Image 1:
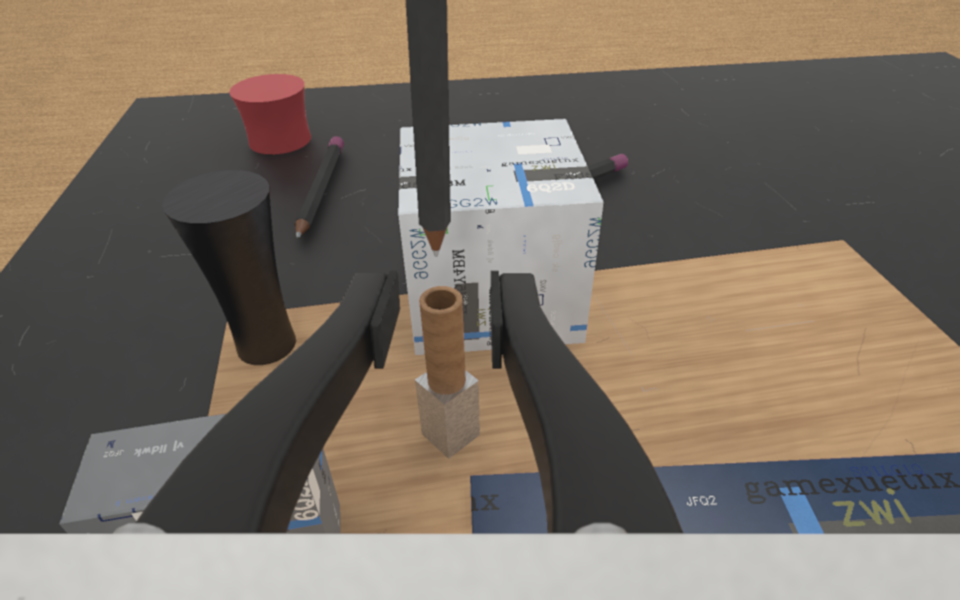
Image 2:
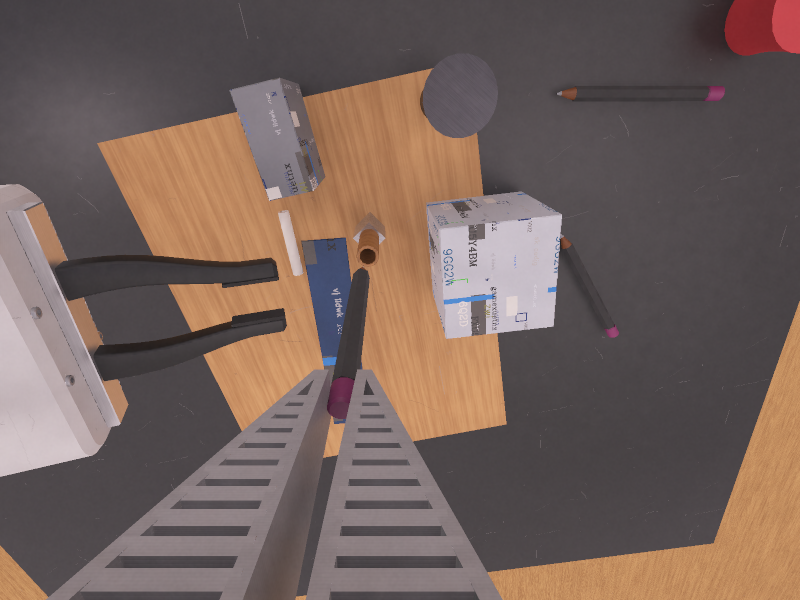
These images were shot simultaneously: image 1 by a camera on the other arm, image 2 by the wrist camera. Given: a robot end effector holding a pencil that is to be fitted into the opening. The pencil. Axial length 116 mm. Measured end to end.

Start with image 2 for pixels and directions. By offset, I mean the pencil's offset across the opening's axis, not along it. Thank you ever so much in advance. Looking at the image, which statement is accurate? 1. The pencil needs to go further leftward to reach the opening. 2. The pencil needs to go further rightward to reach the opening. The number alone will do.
2
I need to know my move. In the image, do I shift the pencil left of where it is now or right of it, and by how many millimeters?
Right of it, 2.3 mm
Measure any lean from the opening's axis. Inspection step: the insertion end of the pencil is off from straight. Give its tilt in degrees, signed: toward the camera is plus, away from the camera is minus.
2.0°
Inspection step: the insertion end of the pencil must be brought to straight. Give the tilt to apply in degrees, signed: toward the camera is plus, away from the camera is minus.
-2.0°
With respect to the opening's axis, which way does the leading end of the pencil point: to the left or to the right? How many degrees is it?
1.0 degrees right
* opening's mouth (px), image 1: [440, 298]
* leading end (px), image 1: [436, 256]
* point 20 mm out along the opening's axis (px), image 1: [436, 248]
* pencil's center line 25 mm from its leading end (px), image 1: [433, 183]
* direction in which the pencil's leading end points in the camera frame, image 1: [-0.02, 0.75, 0.67]
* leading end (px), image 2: [362, 267]
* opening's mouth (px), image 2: [367, 256]
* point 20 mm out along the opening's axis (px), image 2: [366, 268]
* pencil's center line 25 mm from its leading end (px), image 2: [360, 285]
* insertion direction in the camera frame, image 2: [-0.05, -0.43, 0.90]
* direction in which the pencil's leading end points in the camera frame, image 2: [-0.02, -0.46, 0.89]
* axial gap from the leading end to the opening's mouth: 18.6 mm
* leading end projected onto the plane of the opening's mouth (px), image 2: [364, 256]
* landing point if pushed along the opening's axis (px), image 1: [439, 303]
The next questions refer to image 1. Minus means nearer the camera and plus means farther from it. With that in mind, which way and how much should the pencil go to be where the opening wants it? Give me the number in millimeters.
+2.3 mm
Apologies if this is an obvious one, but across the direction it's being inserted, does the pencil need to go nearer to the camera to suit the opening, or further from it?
further
